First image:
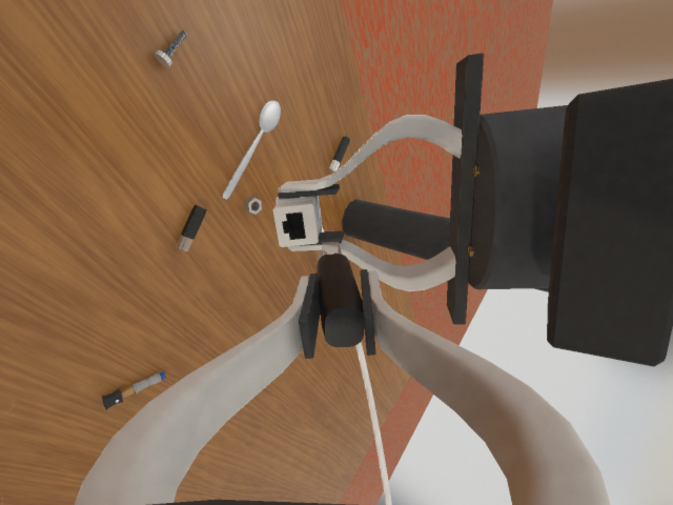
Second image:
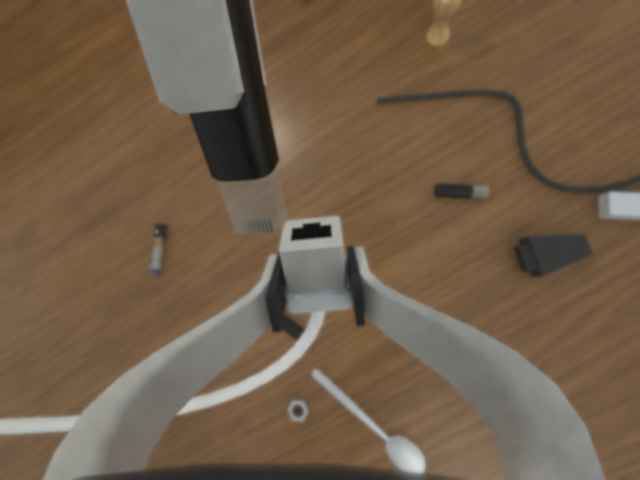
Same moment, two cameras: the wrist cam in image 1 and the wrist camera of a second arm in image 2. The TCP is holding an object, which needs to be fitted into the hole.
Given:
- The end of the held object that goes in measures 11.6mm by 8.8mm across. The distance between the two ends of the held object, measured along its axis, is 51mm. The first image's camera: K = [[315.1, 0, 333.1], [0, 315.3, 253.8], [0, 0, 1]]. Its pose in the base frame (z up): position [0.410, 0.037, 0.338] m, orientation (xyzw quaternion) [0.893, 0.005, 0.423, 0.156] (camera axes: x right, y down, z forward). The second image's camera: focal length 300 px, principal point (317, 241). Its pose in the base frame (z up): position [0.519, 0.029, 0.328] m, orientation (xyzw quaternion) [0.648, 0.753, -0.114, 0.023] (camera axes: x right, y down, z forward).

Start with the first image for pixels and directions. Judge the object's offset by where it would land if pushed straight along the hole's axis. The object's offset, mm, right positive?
16 mm
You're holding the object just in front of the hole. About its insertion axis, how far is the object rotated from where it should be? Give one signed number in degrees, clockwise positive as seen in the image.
+8°
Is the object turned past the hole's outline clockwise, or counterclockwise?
clockwise
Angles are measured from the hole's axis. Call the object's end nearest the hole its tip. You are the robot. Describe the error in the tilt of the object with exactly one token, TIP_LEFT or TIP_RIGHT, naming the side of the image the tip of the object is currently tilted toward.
TIP_LEFT
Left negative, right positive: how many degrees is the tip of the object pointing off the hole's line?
-4°
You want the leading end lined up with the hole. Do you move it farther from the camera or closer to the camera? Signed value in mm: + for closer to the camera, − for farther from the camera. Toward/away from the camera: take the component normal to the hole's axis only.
7
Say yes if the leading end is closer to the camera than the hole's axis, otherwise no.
no
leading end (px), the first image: (329, 255)
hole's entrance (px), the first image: (295, 226)
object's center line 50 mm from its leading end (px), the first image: (344, 325)
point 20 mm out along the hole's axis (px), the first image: (291, 241)
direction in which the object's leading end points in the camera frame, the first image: [-0.09, -0.38, 0.92]
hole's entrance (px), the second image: (311, 232)
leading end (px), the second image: (262, 226)
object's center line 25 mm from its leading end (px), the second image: (233, 121)
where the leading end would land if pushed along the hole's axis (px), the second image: (271, 263)
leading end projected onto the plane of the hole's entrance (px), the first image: (329, 245)
